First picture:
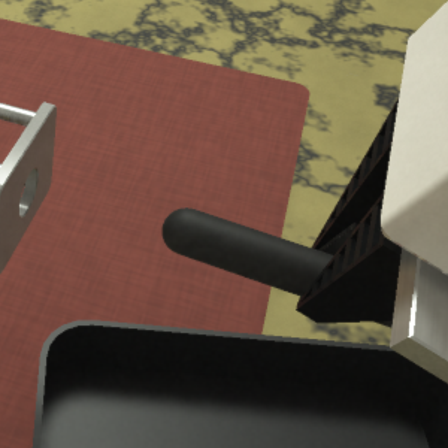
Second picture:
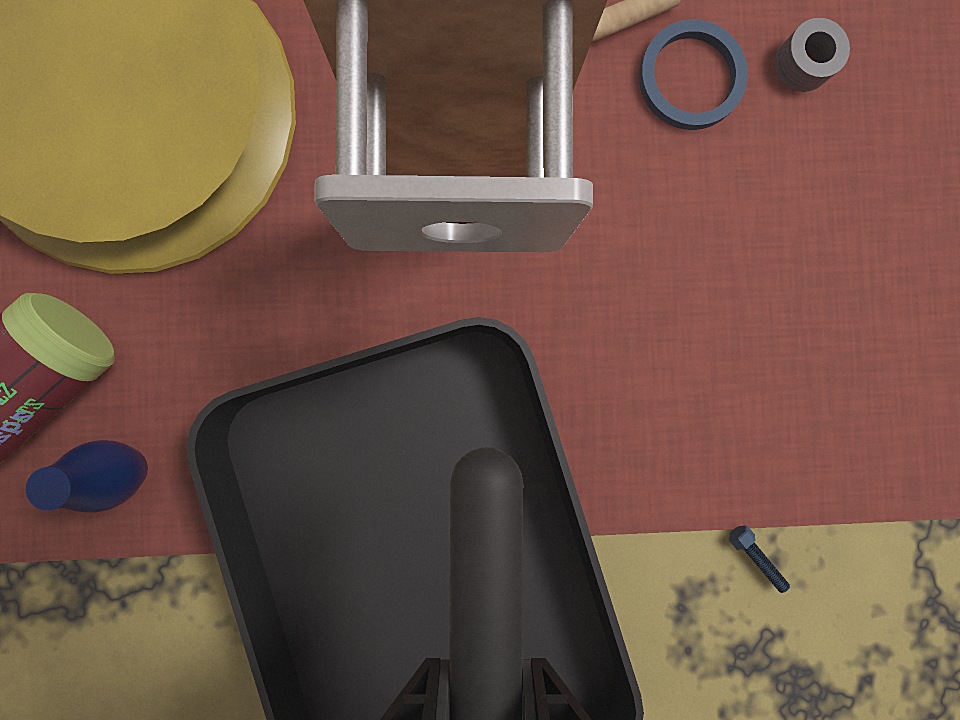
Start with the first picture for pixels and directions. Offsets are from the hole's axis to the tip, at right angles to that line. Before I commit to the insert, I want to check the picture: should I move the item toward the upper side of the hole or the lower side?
Move it toward the lower side in the picture.
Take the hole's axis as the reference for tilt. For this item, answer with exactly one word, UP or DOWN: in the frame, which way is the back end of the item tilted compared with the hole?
DOWN
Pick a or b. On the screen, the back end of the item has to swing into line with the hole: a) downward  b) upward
b
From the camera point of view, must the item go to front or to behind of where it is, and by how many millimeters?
To front, 5 mm
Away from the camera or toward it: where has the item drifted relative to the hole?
Away from it
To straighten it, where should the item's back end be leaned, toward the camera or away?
It should be leaned toward the camera.
